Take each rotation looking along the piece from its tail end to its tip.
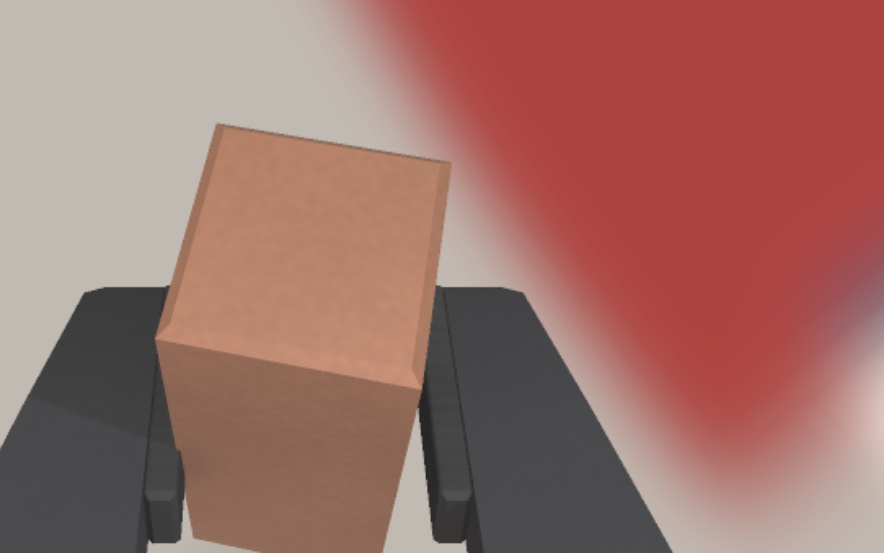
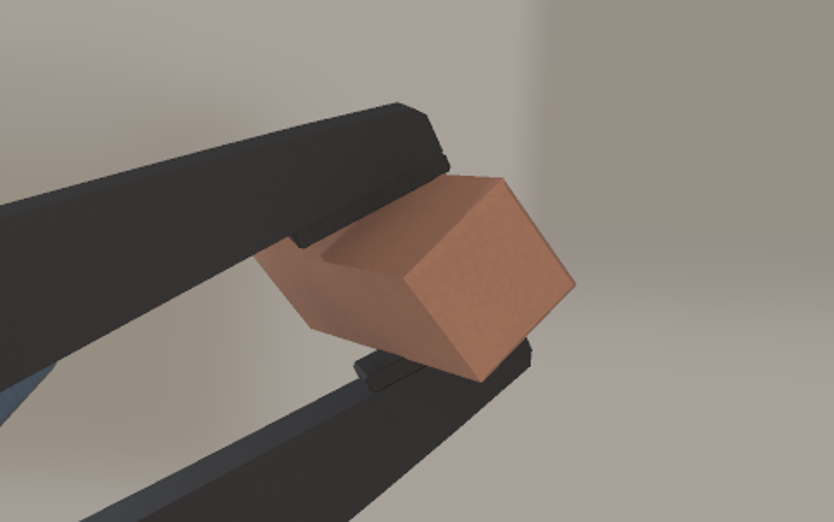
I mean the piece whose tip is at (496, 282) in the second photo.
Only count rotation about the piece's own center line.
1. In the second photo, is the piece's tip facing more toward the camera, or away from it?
Toward
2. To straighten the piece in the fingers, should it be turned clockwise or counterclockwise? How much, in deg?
Counterclockwise, 11°
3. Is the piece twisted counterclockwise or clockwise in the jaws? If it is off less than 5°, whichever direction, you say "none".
Clockwise
